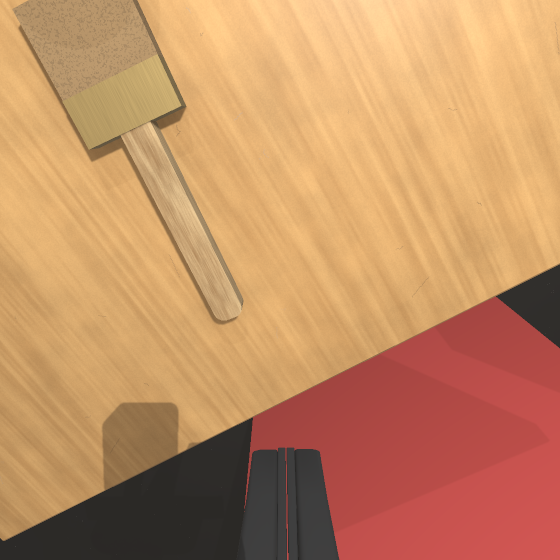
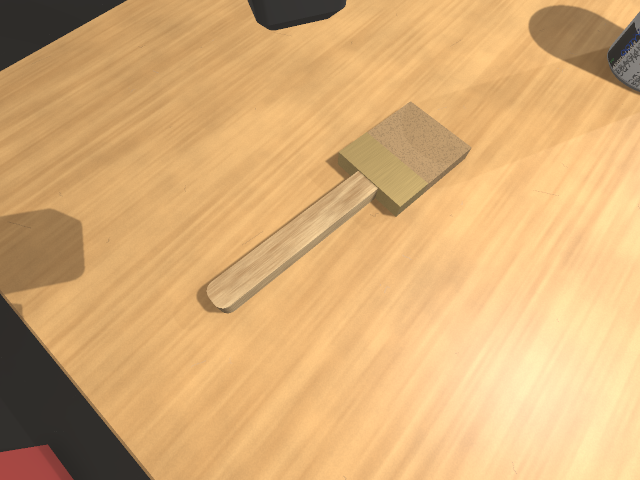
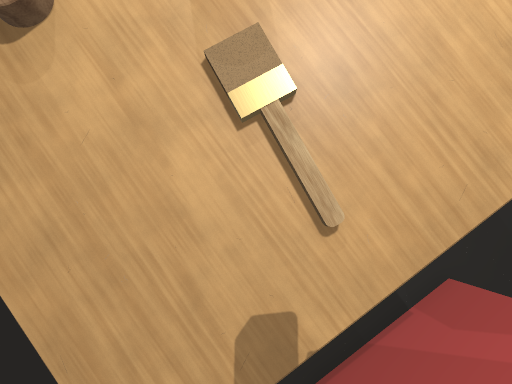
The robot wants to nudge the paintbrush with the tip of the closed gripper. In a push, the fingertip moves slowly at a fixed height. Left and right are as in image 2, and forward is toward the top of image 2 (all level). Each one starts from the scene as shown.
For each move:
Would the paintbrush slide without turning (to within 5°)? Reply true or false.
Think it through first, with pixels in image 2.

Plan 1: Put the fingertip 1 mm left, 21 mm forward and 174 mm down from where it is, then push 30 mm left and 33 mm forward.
Center of mass: [366, 185]
Path: [308, 292] to [260, 238]
Looking along the push, its line passes 76 mm left of the center of mass.
Pushing on the left turns it clockwise.
Answer: false

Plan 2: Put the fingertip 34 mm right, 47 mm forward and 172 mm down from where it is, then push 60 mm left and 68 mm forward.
Center of mass: [366, 185]
Path: [368, 250] to [274, 157]
Looking along the push, its line passes 32 mm left of the center of mass.
Pushing on the left turns it clockwise.
Answer: false
